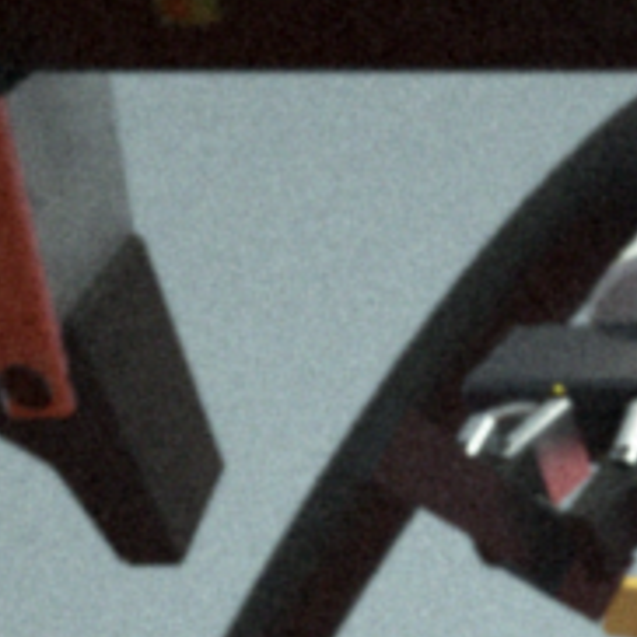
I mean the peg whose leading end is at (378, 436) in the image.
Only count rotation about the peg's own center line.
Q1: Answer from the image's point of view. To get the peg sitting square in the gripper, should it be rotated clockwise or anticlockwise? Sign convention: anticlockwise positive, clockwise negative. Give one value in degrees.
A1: 19
